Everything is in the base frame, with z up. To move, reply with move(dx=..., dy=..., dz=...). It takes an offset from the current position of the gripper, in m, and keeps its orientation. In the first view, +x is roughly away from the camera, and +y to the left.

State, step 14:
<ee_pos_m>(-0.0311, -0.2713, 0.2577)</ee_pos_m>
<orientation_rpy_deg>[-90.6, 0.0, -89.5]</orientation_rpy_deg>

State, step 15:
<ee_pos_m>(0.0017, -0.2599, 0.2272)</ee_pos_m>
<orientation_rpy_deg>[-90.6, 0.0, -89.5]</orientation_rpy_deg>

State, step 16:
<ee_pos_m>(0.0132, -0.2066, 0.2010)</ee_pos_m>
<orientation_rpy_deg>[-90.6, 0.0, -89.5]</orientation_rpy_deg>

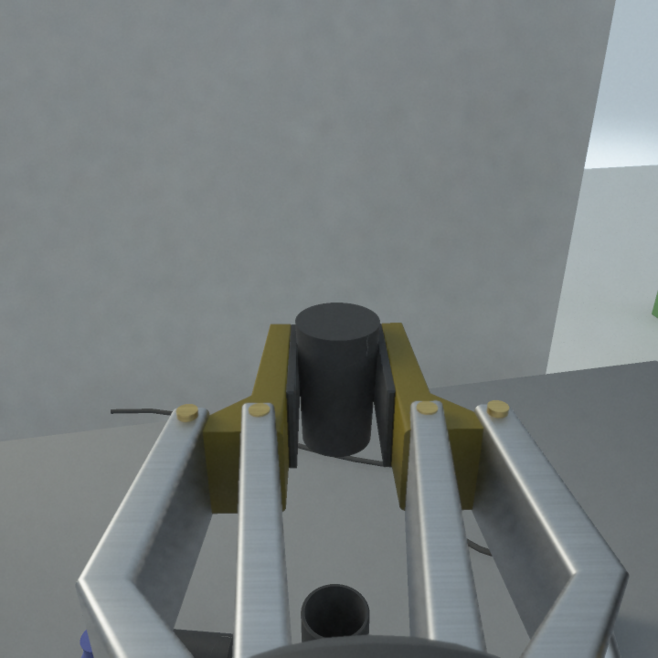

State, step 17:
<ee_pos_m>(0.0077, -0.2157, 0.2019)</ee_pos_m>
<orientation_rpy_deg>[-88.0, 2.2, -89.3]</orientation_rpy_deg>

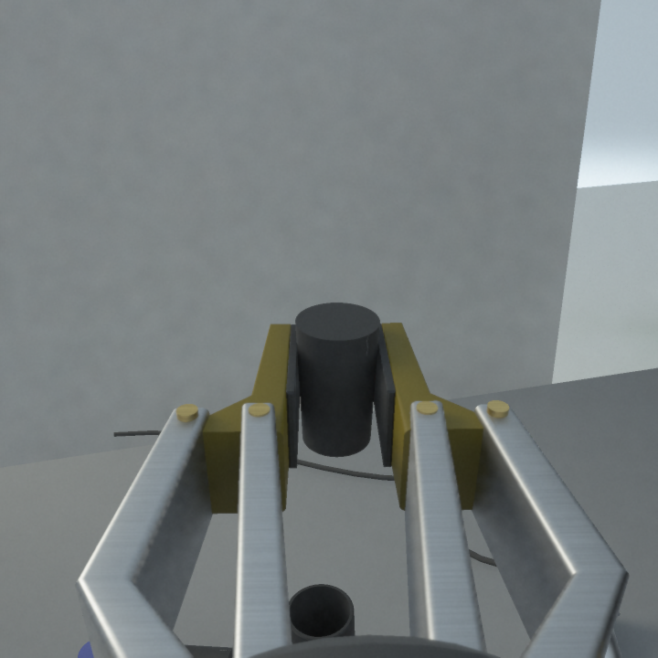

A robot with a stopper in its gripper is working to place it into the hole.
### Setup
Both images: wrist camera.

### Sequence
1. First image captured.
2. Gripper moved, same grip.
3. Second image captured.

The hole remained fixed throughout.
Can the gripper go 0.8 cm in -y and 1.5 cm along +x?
move(dx=0.0150, dy=-0.0080, dz=0.0000)
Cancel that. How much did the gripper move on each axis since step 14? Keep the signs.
(0.0388, 0.0556, -0.0558)
